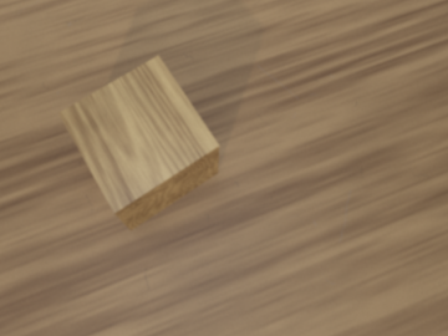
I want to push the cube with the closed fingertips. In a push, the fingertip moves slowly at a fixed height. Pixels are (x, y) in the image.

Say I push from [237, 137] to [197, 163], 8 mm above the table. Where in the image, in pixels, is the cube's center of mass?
[144, 145]

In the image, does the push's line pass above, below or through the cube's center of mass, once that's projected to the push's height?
Below it

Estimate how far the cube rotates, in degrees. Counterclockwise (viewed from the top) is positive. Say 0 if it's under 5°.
-12
